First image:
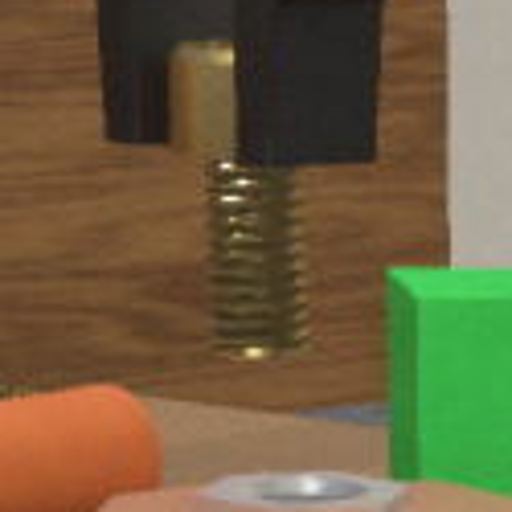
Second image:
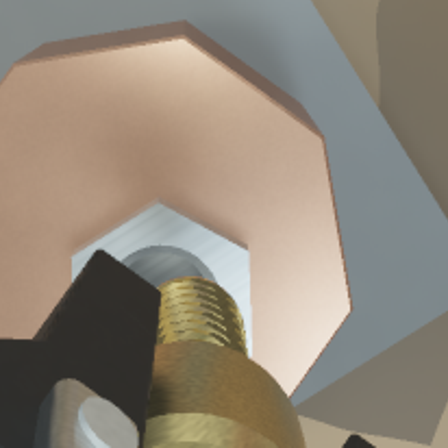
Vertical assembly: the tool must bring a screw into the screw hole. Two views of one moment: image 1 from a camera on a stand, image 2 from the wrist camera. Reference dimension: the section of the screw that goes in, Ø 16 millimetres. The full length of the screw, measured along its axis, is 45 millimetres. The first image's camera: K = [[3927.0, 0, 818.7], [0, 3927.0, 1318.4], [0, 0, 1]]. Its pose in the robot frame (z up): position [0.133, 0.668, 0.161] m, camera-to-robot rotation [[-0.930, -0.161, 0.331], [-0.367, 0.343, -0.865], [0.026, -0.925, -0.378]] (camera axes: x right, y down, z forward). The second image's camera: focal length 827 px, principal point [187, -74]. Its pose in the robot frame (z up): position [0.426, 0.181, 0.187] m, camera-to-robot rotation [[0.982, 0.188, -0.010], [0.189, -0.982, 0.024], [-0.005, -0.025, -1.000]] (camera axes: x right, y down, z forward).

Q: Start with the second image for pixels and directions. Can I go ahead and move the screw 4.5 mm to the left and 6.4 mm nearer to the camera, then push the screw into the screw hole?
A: No. That move goes the wrong way. Move the screw 4.5 mm to the left and 6.4 mm further from the camera. Then push it straight in.
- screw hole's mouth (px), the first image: [304, 489]
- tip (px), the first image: [259, 351]
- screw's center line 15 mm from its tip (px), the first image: [256, 251]
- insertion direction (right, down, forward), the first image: [-0.03, 0.93, 0.38]
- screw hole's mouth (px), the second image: [161, 306]
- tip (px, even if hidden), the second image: [189, 329]
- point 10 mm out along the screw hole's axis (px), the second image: [159, 334]
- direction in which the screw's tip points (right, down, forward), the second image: [0.01, 0.03, 1.00]
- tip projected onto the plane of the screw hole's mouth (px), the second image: [190, 269]
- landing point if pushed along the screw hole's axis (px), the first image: [263, 494]
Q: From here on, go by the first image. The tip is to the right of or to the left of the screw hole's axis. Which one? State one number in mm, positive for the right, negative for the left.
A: -6.5
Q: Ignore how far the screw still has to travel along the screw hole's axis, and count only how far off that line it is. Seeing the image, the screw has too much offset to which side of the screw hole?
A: The left
